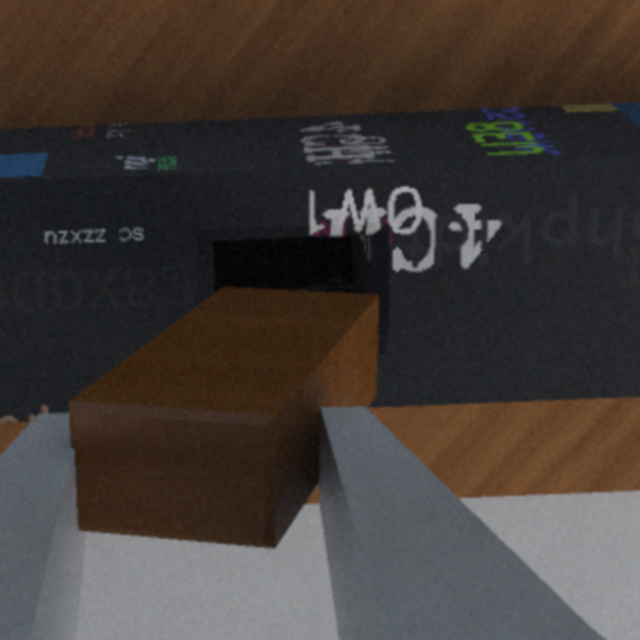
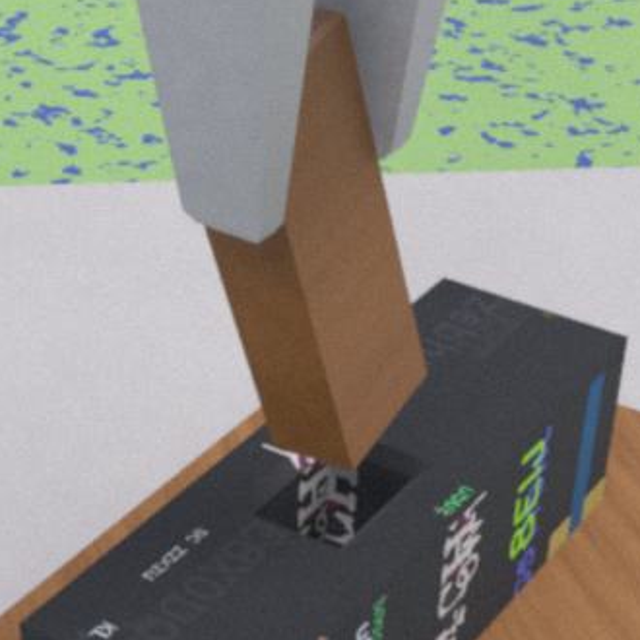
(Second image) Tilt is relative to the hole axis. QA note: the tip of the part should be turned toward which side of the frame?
Left
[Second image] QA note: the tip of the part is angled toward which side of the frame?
Right
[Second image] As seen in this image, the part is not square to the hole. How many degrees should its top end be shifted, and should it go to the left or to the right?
14 degrees, to the right
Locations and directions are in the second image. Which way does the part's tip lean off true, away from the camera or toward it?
Away
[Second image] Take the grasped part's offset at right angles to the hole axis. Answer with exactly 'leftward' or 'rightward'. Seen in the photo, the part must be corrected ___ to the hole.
leftward
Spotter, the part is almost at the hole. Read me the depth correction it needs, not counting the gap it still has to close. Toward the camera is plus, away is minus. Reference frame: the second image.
-1 mm
